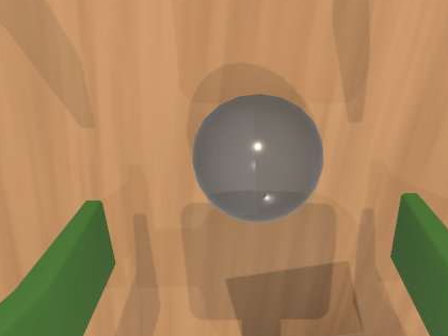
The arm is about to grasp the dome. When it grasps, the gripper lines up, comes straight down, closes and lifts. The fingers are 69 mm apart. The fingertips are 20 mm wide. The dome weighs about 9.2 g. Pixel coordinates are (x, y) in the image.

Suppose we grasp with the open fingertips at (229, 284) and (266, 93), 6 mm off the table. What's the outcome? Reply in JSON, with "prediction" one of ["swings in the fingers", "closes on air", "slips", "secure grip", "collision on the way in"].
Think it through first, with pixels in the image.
Way in: clear.
The fingers overlap it by 14 mm from their tips.
Width at the pads: 36 mm
Once gripped, the pads press on it about 20° from head-on.
Weight: about 9.2 g
Center of mass: (258, 168), 1 mm horizontally from the middle of where it's gripped
The pads can hold that.
Answer: {"prediction": "secure grip"}
